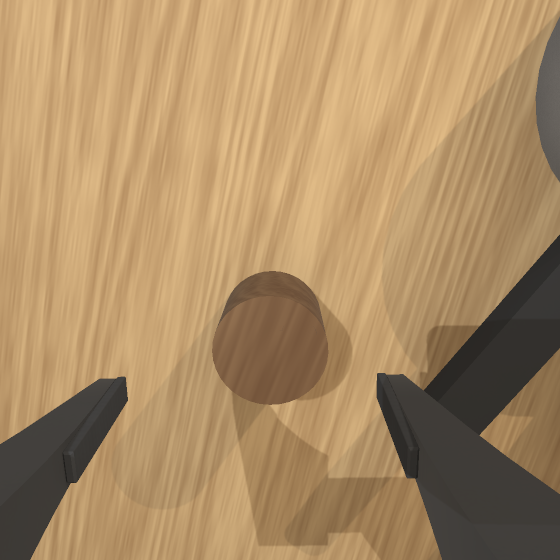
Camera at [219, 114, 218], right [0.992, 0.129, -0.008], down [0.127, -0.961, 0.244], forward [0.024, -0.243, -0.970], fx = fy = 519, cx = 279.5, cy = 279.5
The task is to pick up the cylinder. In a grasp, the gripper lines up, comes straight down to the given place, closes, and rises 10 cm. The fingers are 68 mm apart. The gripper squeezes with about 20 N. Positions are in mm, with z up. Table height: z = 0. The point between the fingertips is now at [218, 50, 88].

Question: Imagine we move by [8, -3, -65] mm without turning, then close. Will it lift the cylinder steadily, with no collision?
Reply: Yes.

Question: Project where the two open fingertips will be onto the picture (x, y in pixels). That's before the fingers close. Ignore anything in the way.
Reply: [195, 323] and [366, 321]

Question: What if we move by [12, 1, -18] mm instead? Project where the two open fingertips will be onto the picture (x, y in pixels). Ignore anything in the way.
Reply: [185, 365] and [406, 361]

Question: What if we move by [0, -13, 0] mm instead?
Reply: [124, 429] and [368, 426]

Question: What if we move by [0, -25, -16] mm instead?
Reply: [137, 438] and [353, 435]

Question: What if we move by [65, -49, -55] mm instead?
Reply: [321, 457] and [490, 455]
